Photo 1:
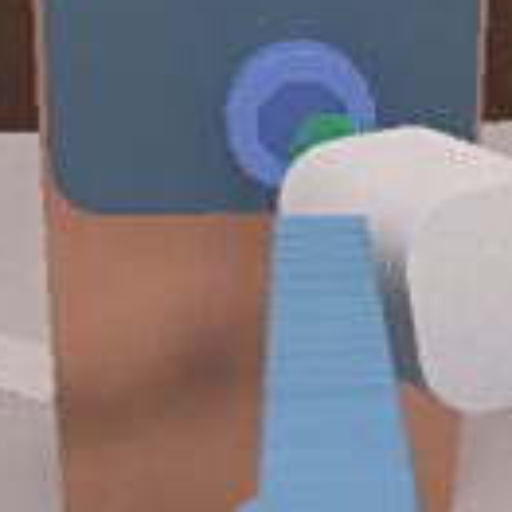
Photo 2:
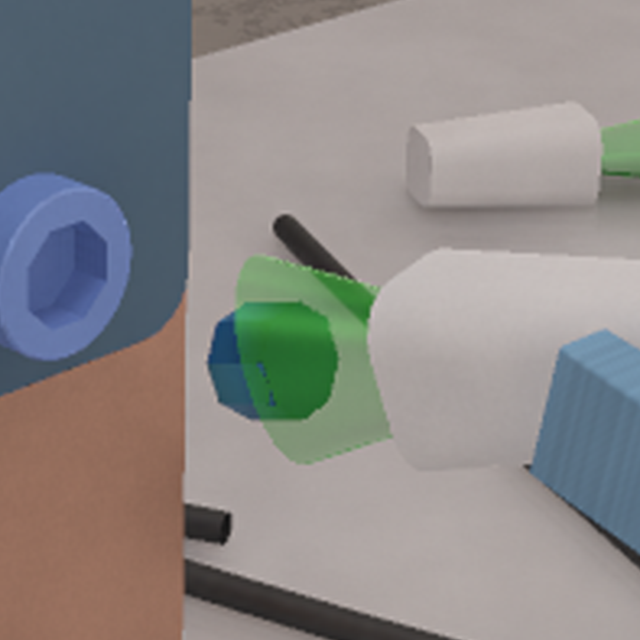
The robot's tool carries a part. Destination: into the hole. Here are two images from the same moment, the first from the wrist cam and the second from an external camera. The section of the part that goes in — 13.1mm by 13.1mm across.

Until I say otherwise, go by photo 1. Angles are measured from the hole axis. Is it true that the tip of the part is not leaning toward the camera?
Yes
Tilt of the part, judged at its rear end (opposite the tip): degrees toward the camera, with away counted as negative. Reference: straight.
15°
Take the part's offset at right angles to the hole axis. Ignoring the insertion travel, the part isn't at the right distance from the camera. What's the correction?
Bring it closer to the camera.
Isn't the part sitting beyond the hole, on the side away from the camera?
Yes
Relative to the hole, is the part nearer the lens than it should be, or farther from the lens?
Farther
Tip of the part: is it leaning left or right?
Left.
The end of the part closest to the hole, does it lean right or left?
It leans left.
